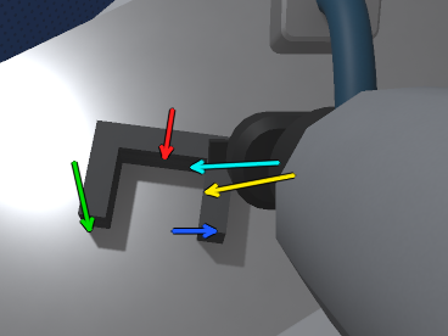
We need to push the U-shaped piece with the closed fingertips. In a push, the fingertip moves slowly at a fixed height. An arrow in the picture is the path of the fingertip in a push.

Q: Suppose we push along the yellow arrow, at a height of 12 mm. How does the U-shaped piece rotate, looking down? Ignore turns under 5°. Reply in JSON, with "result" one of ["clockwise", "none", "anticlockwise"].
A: {"result": "clockwise"}

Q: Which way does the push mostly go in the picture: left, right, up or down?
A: left

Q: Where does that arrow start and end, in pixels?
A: From (293, 175) to (207, 192)
